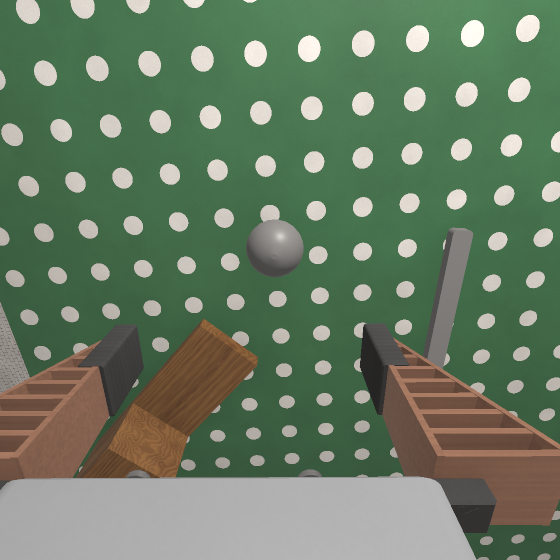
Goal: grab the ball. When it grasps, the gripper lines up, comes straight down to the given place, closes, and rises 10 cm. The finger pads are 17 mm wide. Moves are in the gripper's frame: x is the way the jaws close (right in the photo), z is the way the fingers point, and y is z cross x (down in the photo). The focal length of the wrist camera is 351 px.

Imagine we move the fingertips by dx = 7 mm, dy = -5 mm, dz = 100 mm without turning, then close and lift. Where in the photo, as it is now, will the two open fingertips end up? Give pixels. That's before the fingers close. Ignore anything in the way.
(207, 258) and (338, 257)

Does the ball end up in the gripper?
No

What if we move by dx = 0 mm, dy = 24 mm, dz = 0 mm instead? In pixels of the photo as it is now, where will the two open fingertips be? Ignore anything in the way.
(149, 398) and (356, 397)

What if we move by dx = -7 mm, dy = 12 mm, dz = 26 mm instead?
(151, 340) and (333, 339)
